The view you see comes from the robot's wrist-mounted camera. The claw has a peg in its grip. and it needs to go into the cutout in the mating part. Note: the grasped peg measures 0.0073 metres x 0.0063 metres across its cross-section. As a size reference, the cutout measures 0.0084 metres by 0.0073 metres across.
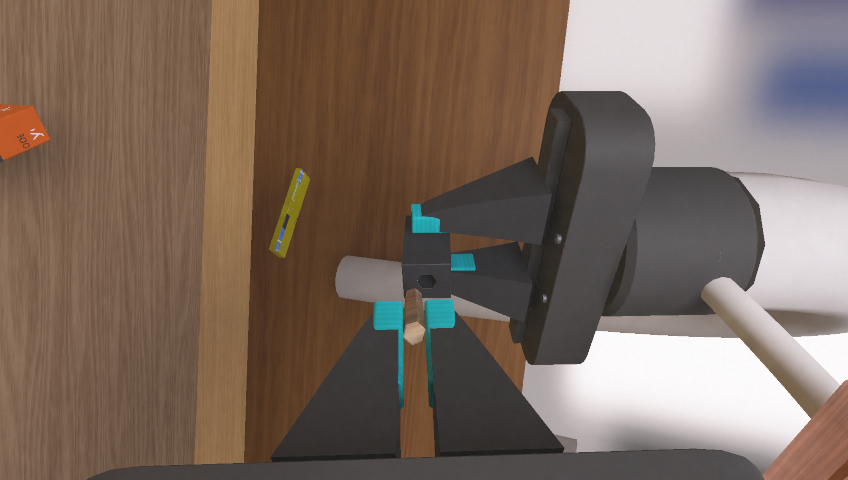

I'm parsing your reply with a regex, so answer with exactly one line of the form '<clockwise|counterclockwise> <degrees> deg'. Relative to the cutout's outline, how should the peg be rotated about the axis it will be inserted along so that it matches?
clockwise 15 deg
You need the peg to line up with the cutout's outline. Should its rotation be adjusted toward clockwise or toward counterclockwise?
It should be adjusted toward clockwise.
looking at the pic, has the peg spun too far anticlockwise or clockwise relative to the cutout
anticlockwise
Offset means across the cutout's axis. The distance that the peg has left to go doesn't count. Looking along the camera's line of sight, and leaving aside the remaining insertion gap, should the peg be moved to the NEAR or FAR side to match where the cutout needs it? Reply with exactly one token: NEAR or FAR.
NEAR
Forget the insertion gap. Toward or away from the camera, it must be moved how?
Toward the camera
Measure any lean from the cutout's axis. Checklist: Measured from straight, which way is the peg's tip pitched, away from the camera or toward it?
The tip is pitched 33° away from the camera.
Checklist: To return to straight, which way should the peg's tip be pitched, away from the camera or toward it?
The tip should be pitched 33° toward the camera.
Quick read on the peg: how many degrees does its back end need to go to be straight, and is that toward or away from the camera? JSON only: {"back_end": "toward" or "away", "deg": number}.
{"back_end": "away", "deg": 33}
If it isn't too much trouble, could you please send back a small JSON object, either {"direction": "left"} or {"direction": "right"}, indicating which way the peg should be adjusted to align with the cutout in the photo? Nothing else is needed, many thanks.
{"direction": "right"}
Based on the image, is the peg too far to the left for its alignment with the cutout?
Yes
